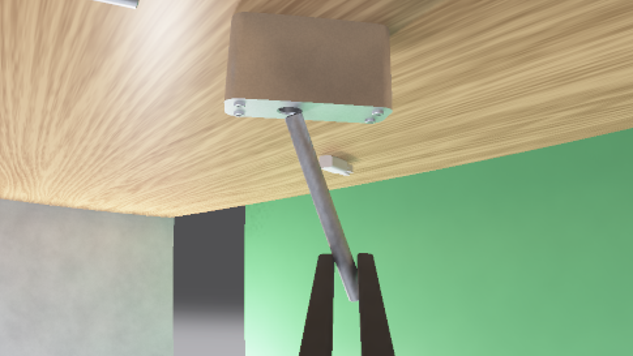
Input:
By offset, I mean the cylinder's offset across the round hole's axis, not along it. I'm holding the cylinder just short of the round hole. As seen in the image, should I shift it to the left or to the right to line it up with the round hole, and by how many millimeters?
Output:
To the left, 1 mm
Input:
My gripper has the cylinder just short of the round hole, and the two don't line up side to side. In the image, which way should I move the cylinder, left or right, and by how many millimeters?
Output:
Left, 1 mm
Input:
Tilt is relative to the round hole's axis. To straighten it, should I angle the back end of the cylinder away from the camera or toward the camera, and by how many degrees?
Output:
Toward the camera, 9 degrees
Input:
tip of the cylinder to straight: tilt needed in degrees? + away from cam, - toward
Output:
+9°
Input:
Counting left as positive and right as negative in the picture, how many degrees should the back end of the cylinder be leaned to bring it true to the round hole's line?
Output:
20°
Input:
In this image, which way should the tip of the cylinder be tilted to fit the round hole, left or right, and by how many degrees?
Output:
Right, 20 degrees
